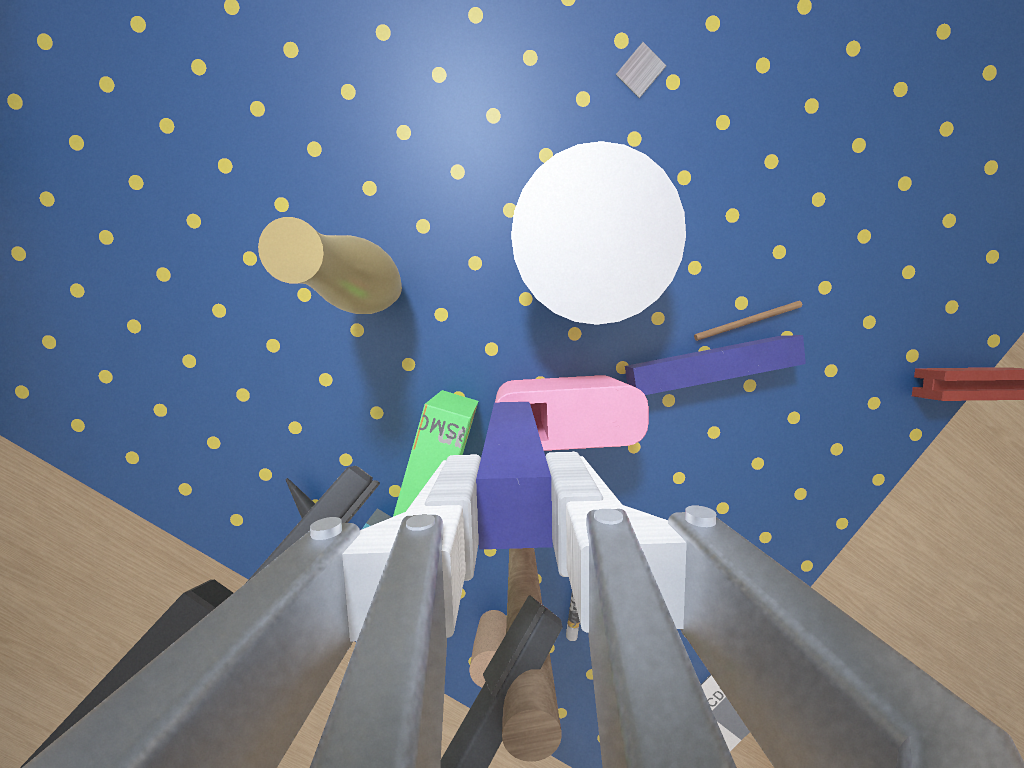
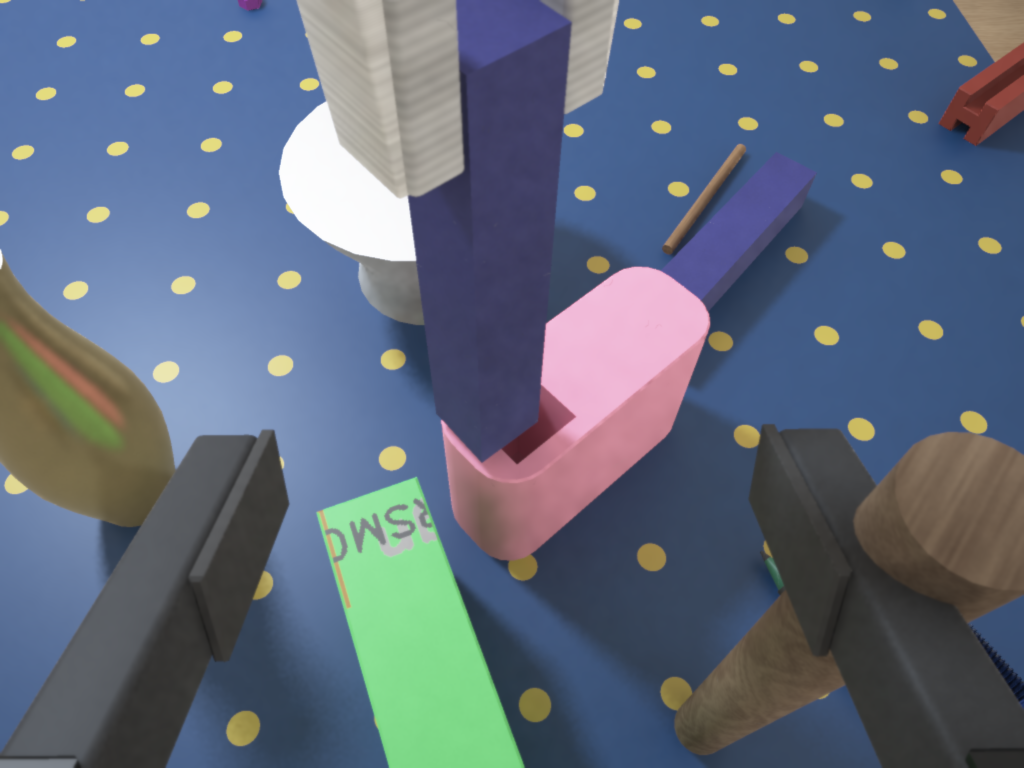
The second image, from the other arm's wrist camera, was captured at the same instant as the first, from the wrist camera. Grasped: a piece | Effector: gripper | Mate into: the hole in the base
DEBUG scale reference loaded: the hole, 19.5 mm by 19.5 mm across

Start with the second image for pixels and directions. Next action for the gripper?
Move the piece 7.8 mm right and 3.0 mm away from the camera. Then slide it straight in.
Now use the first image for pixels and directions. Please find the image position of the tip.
[512, 419]
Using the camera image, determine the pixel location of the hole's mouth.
[528, 422]
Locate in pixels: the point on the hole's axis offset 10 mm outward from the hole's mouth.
[529, 427]
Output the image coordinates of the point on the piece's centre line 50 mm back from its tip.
[513, 448]
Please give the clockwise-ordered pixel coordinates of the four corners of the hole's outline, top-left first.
[507, 404], [546, 402], [548, 440], [509, 442]
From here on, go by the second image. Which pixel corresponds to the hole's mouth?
[519, 413]
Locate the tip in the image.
[486, 417]
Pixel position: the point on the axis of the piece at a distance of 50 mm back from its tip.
[483, 279]
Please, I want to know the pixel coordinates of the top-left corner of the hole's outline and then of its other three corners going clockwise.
[462, 410], [522, 366], [576, 416], [517, 464]
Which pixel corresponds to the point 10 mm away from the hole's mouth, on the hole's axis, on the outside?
[520, 391]
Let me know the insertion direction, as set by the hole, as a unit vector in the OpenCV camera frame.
[-0.01, 0.54, 0.84]
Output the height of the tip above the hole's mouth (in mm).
3.1 mm
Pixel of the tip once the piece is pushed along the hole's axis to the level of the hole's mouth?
[487, 424]
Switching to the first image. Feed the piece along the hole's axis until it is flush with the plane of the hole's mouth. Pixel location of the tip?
[512, 417]
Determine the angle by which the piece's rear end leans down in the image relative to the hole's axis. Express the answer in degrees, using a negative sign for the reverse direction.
0
